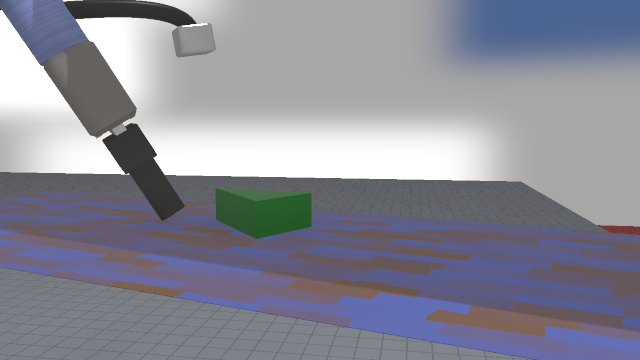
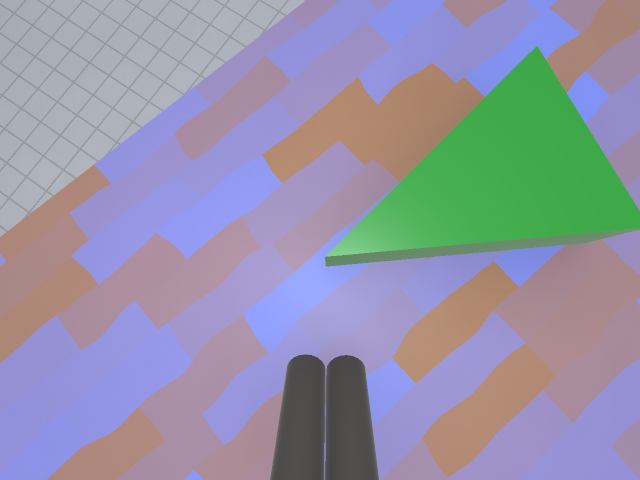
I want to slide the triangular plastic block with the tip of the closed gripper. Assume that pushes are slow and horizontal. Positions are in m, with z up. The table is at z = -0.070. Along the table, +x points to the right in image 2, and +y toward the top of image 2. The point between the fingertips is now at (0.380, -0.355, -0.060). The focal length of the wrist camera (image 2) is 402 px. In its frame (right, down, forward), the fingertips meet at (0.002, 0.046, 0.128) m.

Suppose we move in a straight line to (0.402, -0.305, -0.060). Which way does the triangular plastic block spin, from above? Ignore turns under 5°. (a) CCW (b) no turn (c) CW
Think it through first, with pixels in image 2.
The push goes from (325, 385) to (391, 232).
In image 2, it goes mostly up.
The center of mass is at (485, 187). Projected to the push's height, it's at (480, 191).
The push's line passes left of the center of mass.
Pushing up, left of the center of mass, turns it clockwise.
Answer: c
